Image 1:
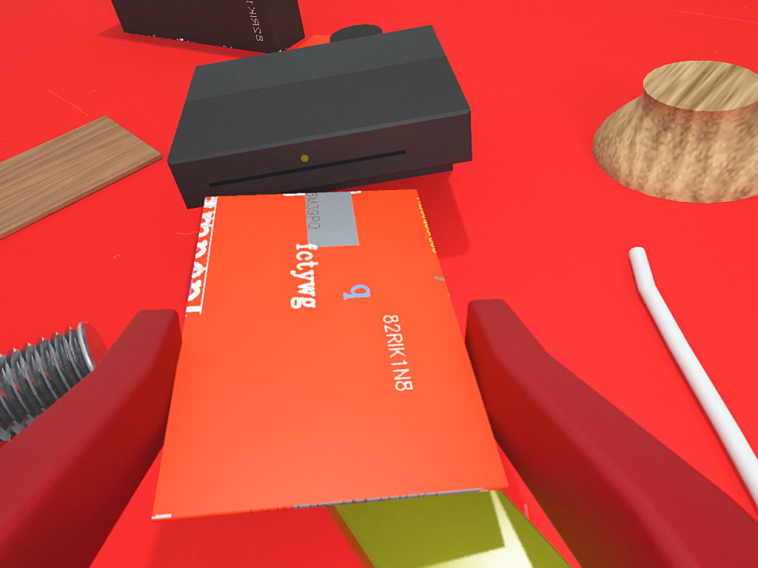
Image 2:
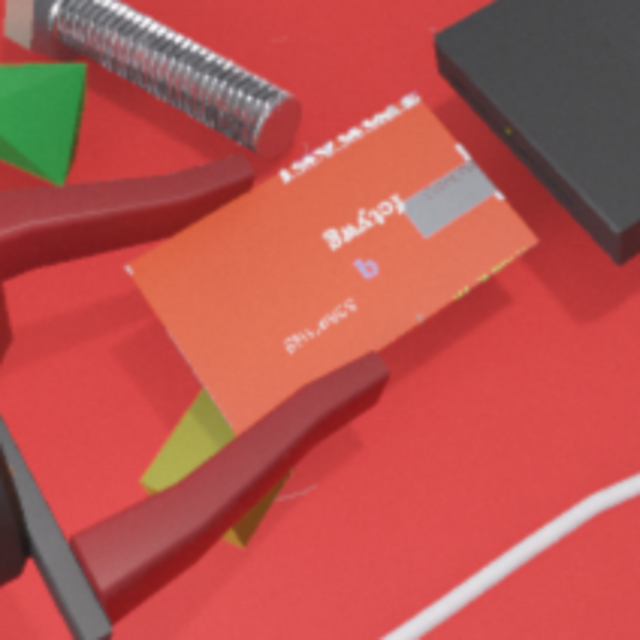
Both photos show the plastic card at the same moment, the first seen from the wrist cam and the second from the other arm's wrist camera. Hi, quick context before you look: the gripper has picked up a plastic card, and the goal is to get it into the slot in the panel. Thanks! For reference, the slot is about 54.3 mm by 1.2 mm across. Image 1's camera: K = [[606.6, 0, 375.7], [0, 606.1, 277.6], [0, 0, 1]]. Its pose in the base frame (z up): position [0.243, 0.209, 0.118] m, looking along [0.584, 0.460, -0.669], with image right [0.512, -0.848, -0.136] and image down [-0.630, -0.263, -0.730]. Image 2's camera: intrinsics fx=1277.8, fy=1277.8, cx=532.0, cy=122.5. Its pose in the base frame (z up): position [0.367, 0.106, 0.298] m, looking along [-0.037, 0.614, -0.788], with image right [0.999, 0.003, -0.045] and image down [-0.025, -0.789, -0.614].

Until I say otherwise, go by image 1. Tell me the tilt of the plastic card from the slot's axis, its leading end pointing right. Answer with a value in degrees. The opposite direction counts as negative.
-1.3

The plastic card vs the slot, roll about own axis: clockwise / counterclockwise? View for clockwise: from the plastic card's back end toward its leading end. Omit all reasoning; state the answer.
Clockwise

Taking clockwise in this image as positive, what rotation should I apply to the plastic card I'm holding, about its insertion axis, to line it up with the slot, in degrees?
-9.9°

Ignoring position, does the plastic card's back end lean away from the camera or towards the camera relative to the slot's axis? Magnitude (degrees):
Towards, 0.8°

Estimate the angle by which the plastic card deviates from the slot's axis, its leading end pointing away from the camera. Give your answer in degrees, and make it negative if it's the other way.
0.8

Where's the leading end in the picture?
(312, 194)

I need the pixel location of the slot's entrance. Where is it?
(307, 168)

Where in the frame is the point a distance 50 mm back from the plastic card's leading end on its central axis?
(323, 333)

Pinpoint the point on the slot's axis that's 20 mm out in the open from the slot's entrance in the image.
(308, 211)

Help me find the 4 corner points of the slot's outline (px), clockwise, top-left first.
(212, 182), (401, 150), (402, 154), (214, 186)

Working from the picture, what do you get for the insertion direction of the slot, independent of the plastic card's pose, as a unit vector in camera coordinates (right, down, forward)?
[-0.10, -0.66, 0.74]

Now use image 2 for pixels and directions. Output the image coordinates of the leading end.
(475, 164)

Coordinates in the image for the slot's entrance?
(509, 138)

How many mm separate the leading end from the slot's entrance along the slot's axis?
11.8 mm

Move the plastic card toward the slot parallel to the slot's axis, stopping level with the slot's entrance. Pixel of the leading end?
(512, 142)

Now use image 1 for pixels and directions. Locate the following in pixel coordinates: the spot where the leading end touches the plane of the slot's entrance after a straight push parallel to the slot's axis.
(312, 169)
